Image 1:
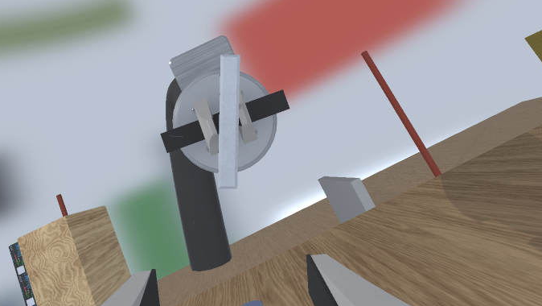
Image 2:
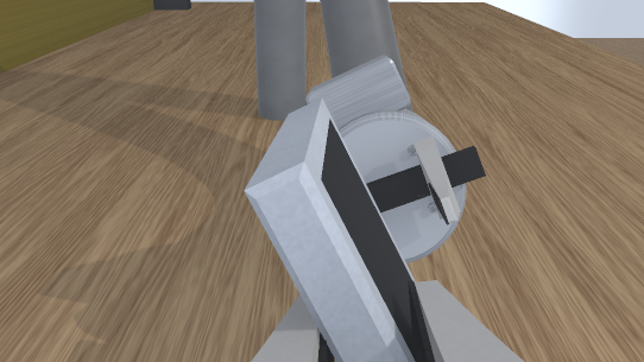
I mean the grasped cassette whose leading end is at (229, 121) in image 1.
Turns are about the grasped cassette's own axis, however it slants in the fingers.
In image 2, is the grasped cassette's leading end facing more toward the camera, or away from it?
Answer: Away
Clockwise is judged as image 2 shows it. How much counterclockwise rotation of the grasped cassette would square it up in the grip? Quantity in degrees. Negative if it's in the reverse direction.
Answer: -21.0
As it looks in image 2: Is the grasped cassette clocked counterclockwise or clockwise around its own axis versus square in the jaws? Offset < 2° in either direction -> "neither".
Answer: Counterclockwise
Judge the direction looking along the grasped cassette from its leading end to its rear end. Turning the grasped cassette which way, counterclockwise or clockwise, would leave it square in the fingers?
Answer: Counterclockwise
